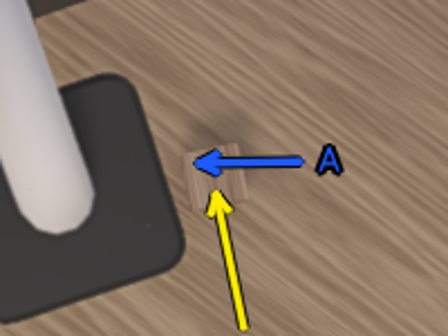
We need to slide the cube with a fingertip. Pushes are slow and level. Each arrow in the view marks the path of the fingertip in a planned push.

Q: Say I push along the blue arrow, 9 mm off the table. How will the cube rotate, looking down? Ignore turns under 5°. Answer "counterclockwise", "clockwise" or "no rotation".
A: counterclockwise
